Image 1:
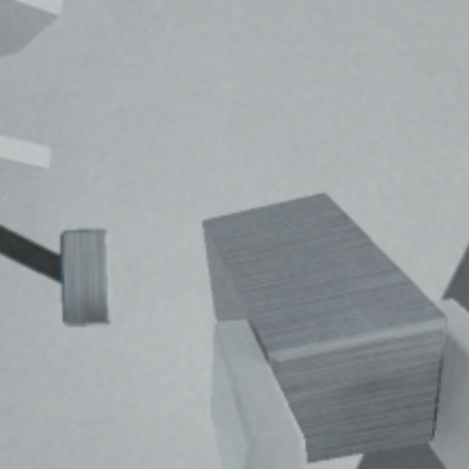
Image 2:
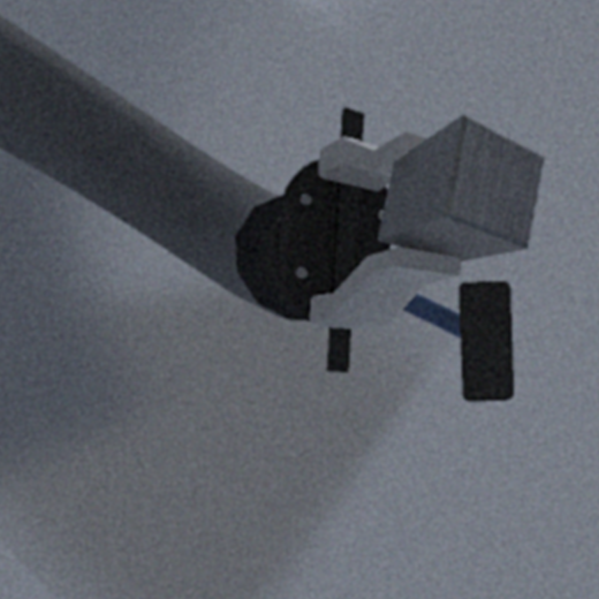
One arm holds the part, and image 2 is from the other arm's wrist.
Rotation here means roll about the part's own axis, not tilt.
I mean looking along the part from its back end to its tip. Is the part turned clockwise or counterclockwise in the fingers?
counterclockwise
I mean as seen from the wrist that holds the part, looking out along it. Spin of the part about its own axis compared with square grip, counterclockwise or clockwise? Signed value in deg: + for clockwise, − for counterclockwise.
-8
